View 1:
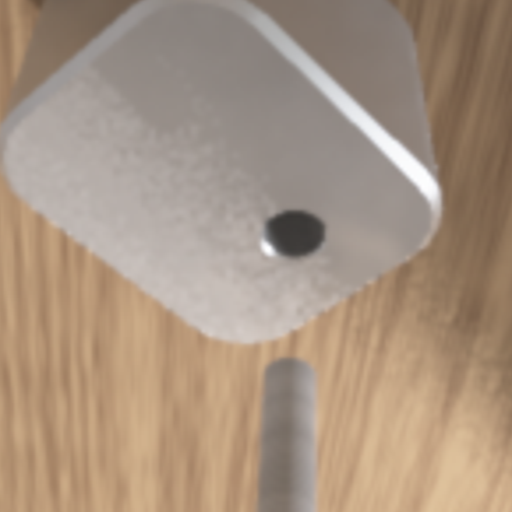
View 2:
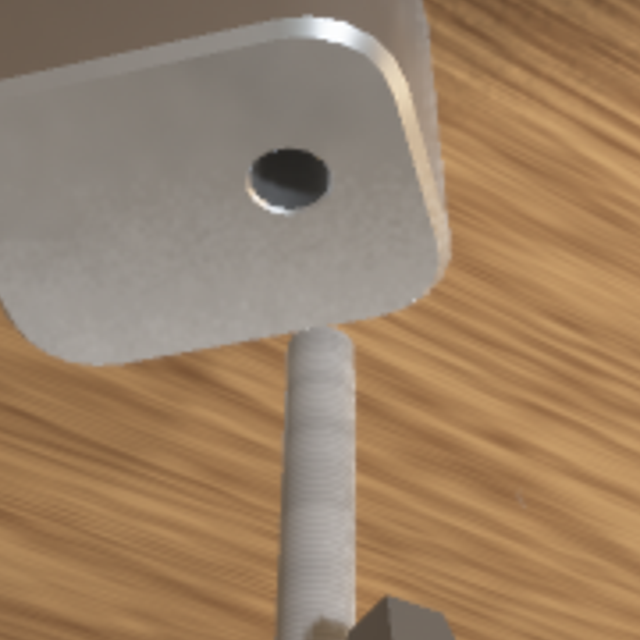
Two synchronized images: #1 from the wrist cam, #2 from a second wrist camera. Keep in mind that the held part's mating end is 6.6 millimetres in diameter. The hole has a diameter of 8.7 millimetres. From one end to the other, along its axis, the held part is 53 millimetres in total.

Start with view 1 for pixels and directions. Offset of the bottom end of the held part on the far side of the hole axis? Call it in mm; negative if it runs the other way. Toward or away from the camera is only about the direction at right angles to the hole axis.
4.1
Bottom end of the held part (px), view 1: (289, 372)
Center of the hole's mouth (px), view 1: (294, 236)
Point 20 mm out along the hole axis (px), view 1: (294, 340)
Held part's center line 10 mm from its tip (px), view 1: (287, 434)
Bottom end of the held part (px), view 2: (320, 346)
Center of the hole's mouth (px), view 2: (289, 182)
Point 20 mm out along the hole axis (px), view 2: (286, 316)
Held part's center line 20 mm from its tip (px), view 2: (317, 518)
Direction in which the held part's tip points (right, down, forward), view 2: [0.01, -0.66, 0.75]
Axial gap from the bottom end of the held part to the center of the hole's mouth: 21.7 mm
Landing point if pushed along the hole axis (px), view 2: (320, 199)
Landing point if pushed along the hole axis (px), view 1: (289, 258)

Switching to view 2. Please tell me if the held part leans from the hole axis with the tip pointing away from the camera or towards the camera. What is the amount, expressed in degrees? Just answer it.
0.8° towards

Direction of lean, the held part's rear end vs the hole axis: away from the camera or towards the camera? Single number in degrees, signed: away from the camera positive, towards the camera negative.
0.8
